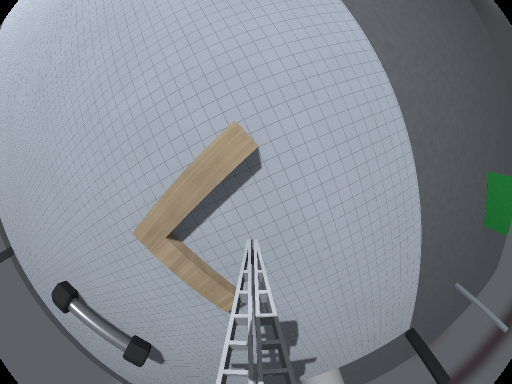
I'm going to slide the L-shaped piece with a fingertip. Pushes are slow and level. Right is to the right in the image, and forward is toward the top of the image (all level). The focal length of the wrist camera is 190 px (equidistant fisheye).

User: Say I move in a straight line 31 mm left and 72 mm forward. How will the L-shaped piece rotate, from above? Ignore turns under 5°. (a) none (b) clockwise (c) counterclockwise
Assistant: c

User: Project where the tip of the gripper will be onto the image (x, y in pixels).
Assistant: [203, 143]

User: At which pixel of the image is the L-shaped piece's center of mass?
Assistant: [191, 232]
